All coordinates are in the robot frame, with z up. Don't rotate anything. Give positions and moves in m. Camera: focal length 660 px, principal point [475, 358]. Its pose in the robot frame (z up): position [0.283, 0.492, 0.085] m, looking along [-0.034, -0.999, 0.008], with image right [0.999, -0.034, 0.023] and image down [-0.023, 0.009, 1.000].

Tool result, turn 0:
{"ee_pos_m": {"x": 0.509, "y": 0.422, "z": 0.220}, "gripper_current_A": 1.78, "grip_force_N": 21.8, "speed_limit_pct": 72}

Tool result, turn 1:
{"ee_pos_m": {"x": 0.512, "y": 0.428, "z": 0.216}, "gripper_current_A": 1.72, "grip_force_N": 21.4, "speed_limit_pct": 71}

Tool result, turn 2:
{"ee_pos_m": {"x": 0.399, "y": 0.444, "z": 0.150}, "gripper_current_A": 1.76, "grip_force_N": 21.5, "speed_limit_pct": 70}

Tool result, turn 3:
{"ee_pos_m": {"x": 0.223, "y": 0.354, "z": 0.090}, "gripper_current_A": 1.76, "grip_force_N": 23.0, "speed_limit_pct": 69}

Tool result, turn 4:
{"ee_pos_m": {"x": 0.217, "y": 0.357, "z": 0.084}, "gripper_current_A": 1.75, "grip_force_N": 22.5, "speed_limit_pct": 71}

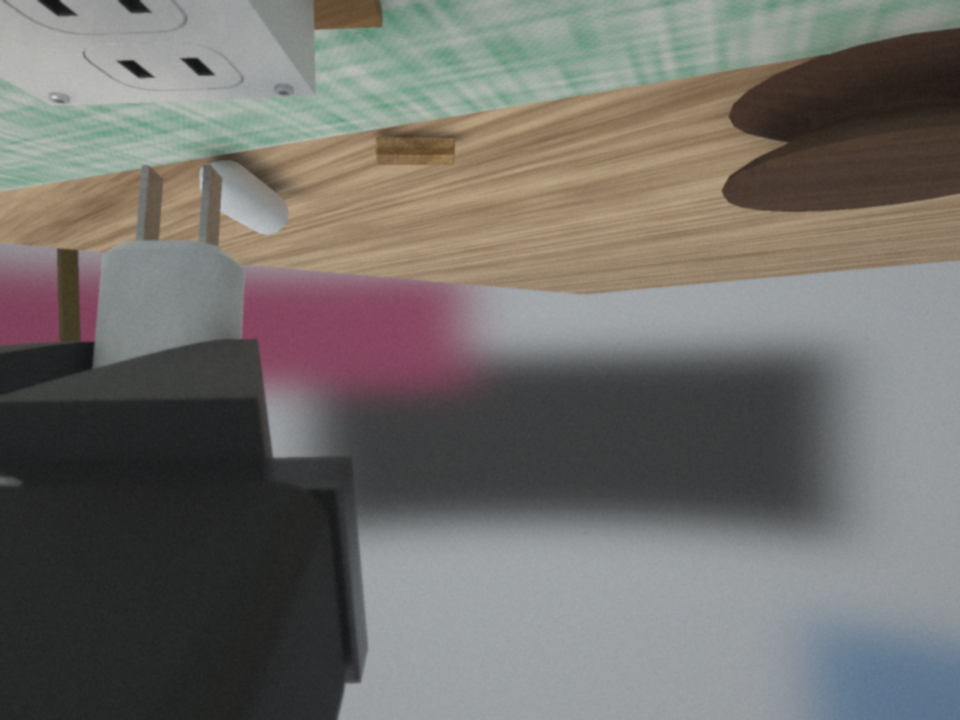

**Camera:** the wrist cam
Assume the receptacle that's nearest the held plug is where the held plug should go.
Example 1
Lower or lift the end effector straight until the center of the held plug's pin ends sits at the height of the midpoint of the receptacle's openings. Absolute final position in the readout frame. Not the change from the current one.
{"x": 0.217, "y": 0.357, "z": 0.065}
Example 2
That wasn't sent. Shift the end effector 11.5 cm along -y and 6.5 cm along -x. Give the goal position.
{"x": 0.152, "y": 0.242, "z": 0.084}
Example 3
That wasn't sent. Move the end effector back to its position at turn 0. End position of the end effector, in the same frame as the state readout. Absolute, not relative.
{"x": 0.509, "y": 0.422, "z": 0.220}
